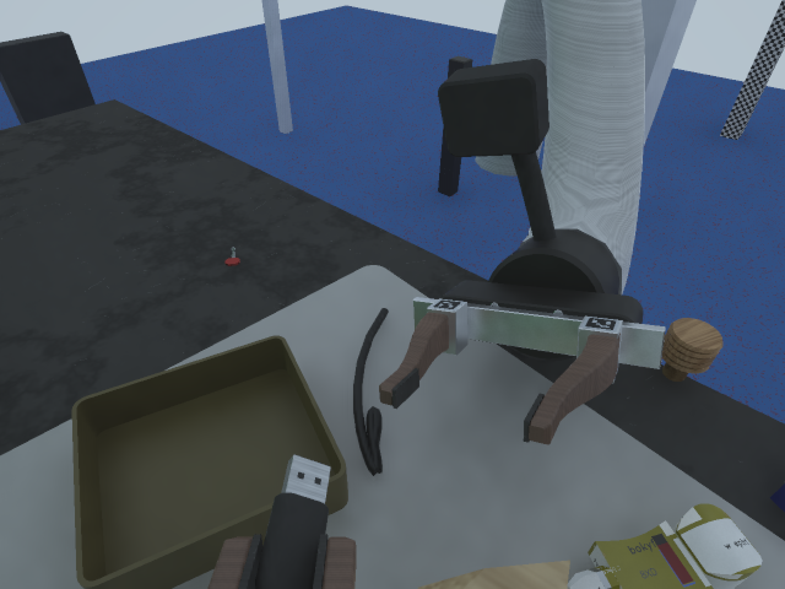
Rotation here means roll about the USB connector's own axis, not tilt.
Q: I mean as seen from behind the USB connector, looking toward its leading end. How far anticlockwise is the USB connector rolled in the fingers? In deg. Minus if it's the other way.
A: -29
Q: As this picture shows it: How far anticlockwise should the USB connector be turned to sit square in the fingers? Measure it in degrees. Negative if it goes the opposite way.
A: 29
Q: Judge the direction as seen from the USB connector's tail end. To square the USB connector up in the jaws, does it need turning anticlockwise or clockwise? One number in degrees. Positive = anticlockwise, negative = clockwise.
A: 29
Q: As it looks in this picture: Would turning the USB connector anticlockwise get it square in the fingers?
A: Yes
